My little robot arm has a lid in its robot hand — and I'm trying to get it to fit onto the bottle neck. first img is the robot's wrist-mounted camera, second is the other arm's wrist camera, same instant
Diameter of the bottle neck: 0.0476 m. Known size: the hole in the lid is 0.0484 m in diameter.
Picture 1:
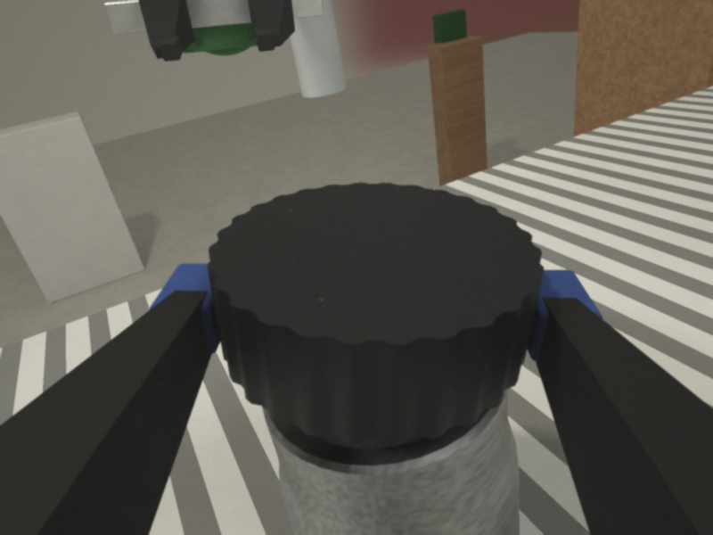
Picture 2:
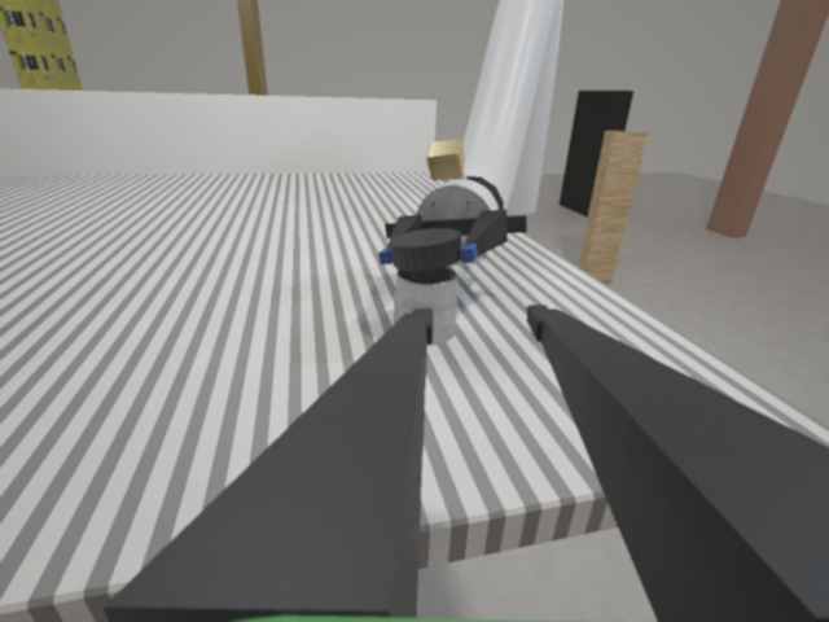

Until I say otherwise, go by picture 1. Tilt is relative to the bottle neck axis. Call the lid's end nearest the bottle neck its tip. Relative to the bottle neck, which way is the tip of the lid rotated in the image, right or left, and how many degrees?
Left, 9 degrees
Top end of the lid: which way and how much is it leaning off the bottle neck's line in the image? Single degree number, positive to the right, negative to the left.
9°
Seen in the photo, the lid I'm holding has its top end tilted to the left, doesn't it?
No
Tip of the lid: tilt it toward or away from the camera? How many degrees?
Toward, 2°
